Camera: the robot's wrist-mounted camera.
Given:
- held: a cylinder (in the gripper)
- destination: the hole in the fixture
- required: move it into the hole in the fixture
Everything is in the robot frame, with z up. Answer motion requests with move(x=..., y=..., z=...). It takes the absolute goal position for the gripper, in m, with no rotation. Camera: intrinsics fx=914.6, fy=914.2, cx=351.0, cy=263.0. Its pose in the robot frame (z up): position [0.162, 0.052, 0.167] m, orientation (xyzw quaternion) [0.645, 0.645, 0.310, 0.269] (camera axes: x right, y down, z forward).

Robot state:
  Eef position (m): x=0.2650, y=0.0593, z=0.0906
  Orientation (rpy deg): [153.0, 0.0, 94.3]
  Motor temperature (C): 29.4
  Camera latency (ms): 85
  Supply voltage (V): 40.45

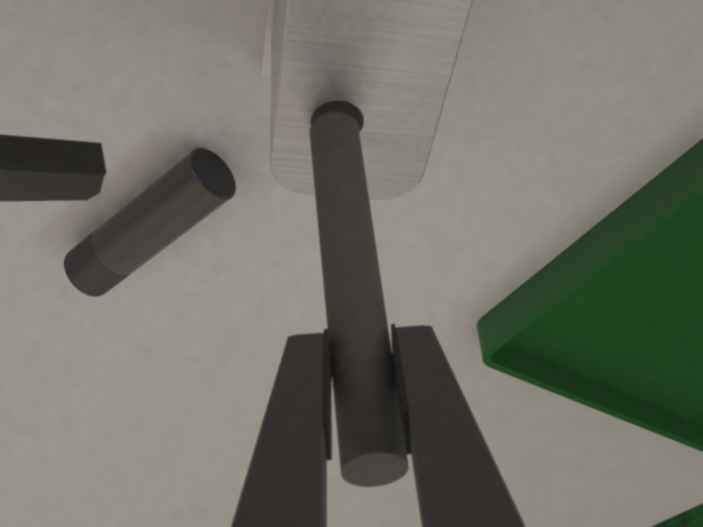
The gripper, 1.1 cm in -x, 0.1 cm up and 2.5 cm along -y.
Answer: move(x=0.2540, y=0.0343, z=0.0916)
